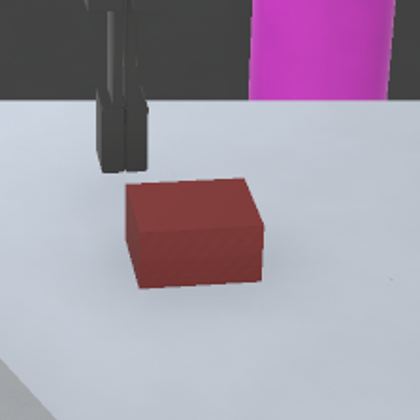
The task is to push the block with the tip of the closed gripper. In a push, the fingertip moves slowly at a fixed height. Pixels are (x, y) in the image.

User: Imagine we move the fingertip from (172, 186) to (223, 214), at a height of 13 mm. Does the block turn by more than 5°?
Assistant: Yes

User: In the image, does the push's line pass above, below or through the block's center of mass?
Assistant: Above it

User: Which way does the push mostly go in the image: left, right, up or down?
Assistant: right
